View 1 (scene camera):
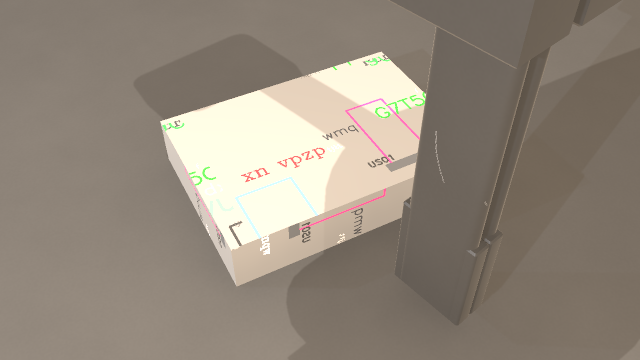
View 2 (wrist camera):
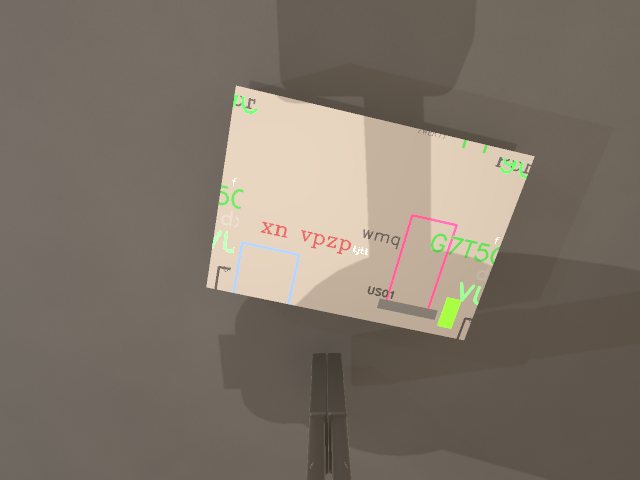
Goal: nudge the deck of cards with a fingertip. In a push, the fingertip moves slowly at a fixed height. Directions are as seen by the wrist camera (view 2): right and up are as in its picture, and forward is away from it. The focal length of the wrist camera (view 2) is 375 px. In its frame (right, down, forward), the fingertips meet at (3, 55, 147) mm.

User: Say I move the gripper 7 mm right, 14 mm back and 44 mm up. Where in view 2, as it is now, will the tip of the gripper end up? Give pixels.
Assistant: (347, 269)

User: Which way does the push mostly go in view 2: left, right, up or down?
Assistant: up

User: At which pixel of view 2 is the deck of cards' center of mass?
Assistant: (358, 218)

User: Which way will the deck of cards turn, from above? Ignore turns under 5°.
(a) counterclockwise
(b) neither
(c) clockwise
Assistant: b
